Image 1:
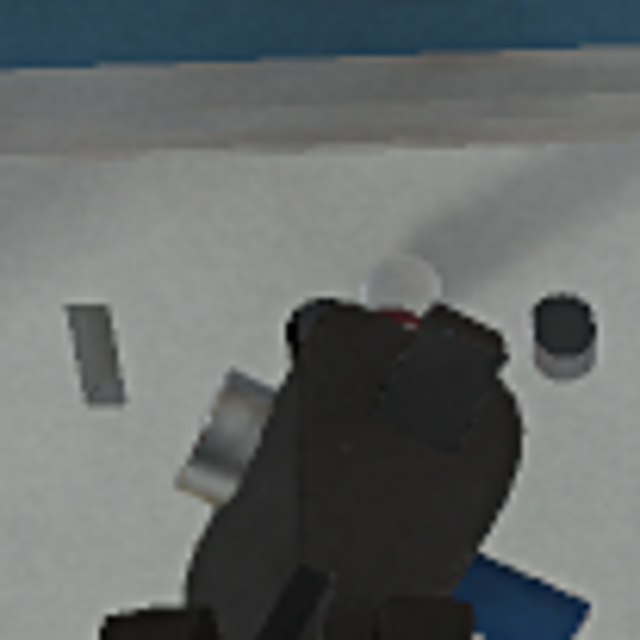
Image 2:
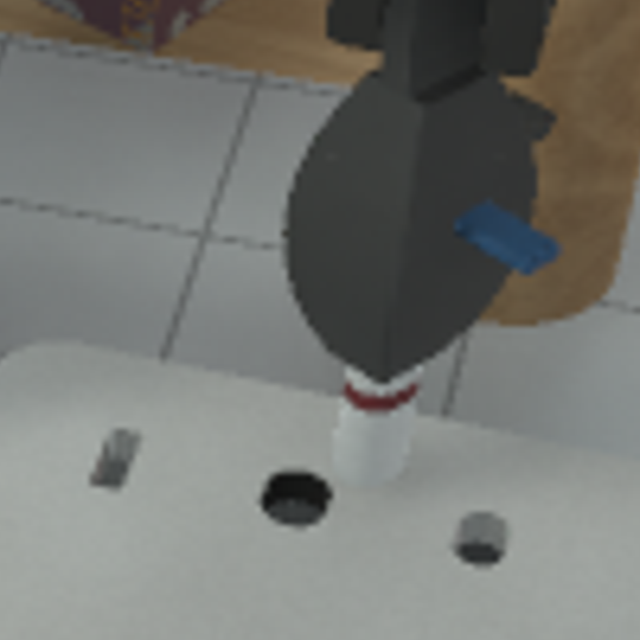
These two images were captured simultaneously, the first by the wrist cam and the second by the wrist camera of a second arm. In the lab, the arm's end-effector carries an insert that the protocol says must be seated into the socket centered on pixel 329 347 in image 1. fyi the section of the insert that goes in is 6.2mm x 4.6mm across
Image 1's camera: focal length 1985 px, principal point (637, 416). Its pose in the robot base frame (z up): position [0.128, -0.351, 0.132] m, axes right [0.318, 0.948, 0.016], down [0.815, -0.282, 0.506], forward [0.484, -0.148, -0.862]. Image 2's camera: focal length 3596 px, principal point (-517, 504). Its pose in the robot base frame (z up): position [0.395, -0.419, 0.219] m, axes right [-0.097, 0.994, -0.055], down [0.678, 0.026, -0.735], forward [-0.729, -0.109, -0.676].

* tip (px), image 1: (398, 298)
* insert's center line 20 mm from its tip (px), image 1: (364, 458)
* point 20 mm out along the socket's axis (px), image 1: (286, 523)
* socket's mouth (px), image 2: (296, 498)
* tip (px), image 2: (368, 466)
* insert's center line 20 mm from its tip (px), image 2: (401, 265)
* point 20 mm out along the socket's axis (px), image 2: (321, 304)
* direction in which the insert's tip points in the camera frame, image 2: [0.04, 0.76, 0.65]
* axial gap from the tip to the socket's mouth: 1.4 mm
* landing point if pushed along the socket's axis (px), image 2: (366, 479)
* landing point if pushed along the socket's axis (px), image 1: (400, 287)
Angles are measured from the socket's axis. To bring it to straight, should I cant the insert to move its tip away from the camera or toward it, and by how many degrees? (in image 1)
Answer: Tip toward the camera, 2°
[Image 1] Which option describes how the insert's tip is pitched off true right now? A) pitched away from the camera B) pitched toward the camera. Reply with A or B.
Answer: A
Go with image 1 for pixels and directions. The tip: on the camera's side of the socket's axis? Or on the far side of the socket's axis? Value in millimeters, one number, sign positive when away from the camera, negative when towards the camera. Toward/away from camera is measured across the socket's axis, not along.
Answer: -5.2
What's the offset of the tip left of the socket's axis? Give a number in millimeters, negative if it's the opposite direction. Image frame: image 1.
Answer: -3.4
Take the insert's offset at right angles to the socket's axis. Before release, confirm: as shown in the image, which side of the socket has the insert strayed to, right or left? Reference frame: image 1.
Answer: Right
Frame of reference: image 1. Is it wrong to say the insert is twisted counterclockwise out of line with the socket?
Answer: Yes
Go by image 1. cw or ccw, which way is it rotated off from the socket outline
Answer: cw
